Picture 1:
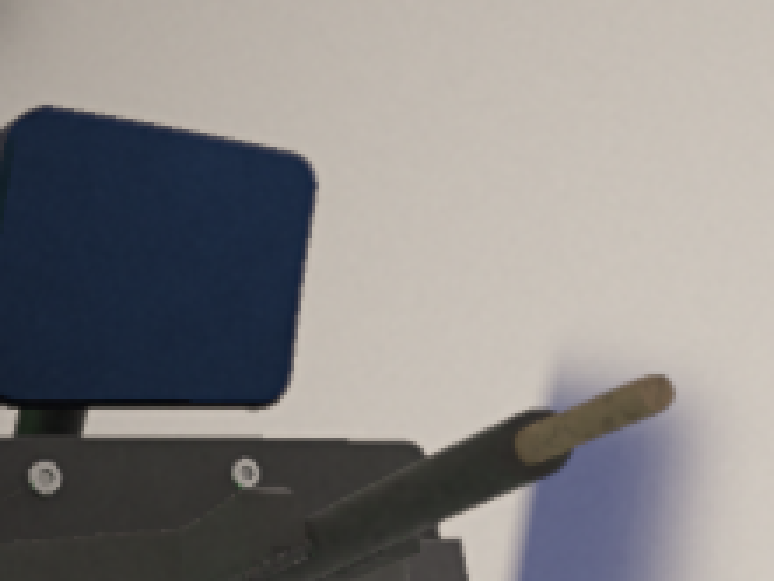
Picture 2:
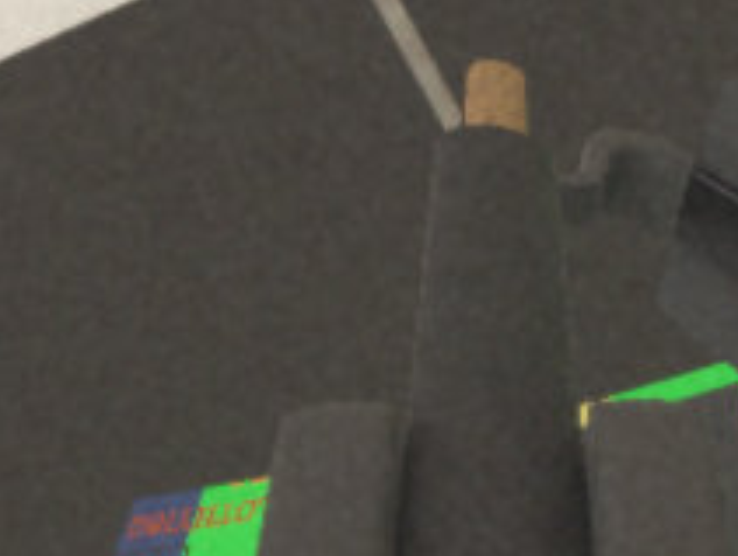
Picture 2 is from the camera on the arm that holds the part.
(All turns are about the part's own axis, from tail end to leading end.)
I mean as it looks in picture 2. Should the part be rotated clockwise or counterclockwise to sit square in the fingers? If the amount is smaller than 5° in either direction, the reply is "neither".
counterclockwise
